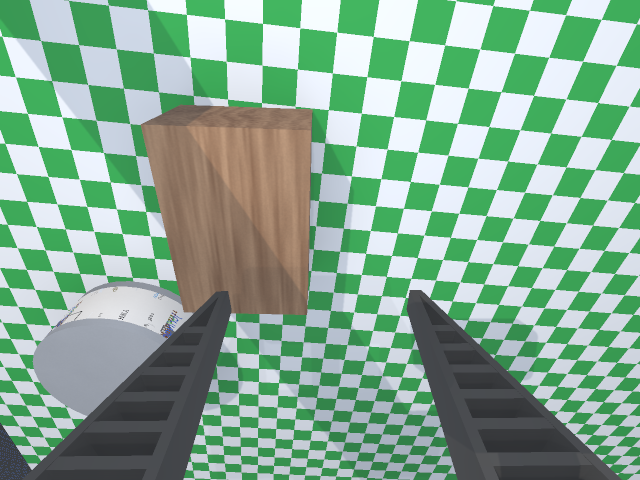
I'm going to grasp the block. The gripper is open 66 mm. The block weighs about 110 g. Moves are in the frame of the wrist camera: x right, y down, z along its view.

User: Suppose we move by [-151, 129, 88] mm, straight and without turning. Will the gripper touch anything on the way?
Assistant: No
